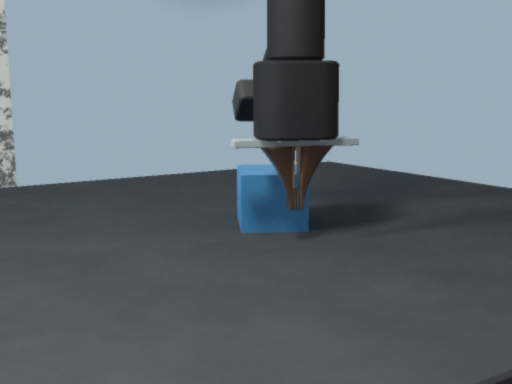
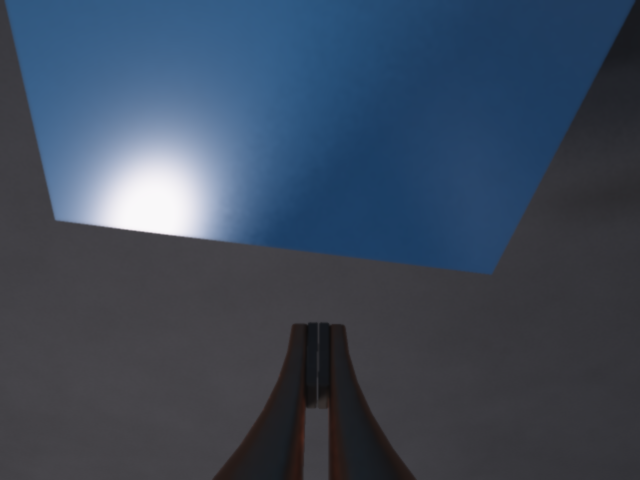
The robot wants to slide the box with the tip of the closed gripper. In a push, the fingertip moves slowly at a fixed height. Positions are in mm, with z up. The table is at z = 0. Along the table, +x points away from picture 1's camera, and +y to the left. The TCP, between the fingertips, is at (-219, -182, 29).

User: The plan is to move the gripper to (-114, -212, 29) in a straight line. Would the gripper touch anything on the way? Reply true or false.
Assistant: true
